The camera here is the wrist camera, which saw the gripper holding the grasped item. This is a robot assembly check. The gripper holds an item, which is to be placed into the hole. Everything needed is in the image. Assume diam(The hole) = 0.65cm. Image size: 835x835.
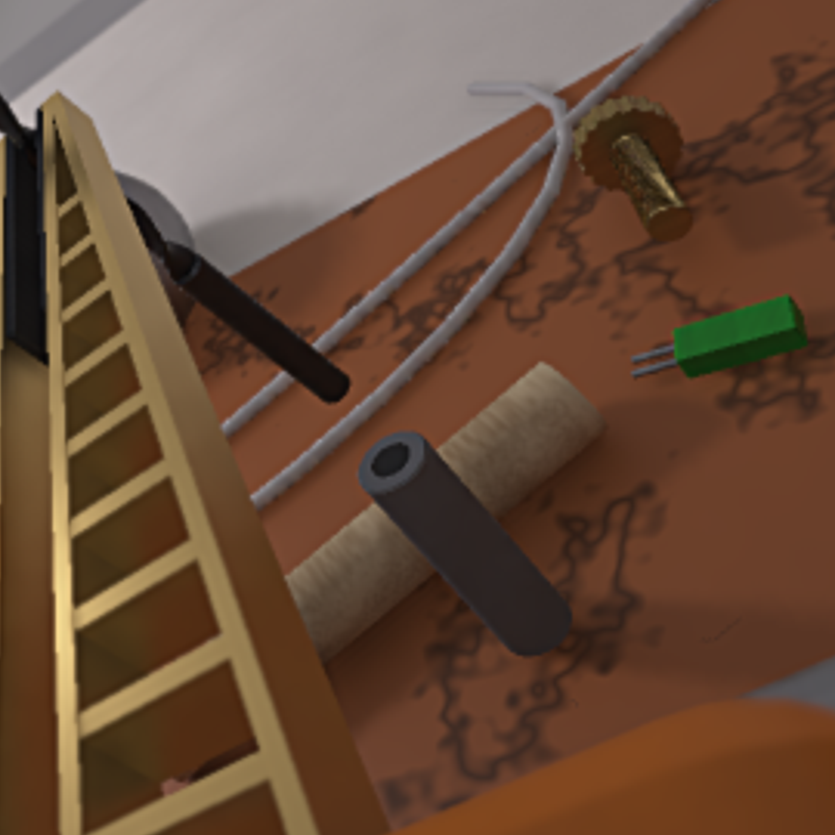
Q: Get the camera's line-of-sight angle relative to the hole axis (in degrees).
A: 54

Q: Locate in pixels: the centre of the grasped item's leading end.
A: [337, 390]

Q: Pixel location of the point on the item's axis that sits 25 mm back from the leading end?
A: [226, 301]

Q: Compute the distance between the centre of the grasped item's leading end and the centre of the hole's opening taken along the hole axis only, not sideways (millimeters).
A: 13

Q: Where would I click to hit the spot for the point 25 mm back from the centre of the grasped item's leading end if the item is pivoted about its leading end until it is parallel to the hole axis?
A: [235, 273]

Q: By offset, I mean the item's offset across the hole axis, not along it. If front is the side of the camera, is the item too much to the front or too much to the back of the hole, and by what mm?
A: Too much to the back, 3 mm.

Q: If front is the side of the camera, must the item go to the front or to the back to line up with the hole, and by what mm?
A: To the front, 3 mm.

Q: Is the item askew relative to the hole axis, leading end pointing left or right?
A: Right

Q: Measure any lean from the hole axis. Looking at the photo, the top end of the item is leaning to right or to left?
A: left

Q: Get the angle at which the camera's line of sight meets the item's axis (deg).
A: 49

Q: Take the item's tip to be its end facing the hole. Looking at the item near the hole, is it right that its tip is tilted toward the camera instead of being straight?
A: No

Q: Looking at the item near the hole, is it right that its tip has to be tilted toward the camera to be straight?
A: Yes

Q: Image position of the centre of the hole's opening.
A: [390, 460]

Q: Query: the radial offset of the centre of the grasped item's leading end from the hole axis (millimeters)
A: 3
